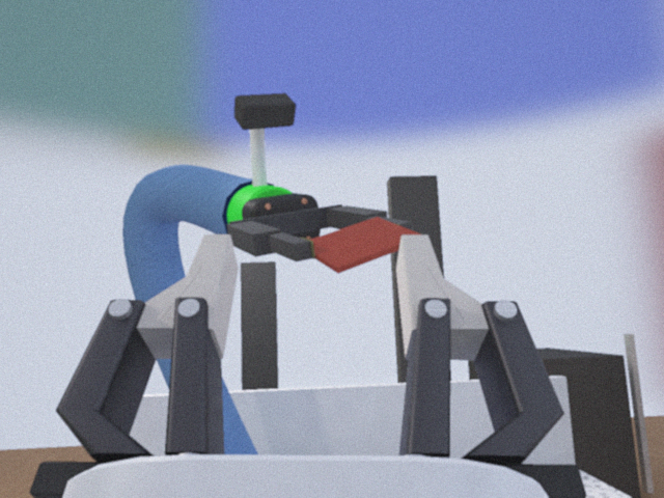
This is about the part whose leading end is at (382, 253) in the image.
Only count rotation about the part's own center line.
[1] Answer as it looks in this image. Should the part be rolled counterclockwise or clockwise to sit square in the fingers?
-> Clockwise
